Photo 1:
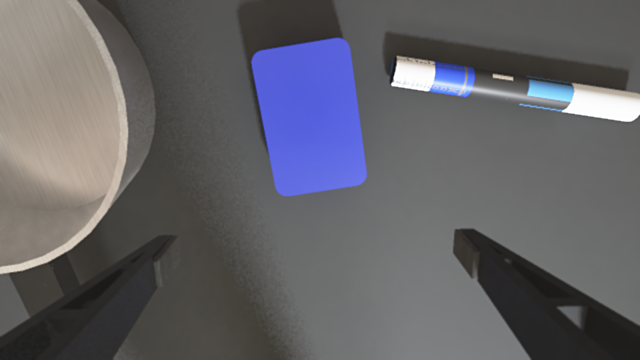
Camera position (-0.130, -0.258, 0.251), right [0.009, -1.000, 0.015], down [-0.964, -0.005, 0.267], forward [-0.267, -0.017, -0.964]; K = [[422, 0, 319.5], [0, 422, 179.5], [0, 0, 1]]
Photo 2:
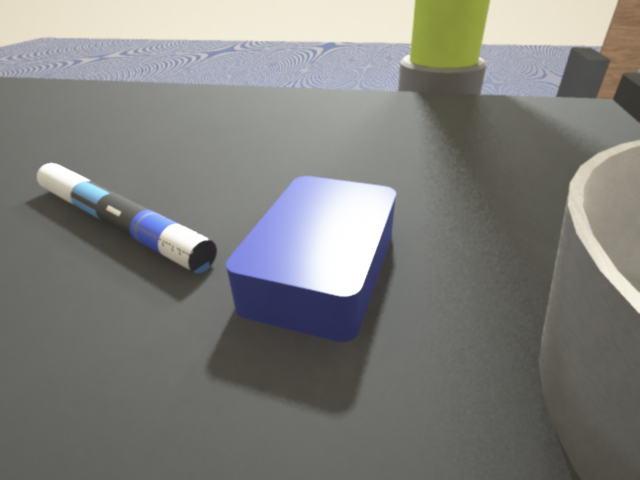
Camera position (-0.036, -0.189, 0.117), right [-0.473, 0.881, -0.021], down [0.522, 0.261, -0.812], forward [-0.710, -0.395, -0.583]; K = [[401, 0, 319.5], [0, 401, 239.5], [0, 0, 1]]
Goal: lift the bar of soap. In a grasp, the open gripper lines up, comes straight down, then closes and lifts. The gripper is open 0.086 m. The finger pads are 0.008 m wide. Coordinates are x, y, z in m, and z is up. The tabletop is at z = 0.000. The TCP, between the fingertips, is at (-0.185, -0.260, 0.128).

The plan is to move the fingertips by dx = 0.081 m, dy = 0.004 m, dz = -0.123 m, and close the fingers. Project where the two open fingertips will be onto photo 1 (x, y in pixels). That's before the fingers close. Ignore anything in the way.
(229, 14) and (388, 11)

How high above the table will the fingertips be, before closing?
0.006 m

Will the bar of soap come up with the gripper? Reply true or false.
false

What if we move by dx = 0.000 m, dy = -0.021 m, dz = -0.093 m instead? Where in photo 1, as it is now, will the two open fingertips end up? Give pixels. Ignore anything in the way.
(274, 172) and (437, 169)

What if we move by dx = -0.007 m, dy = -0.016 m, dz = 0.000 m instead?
(233, 266) and (502, 260)
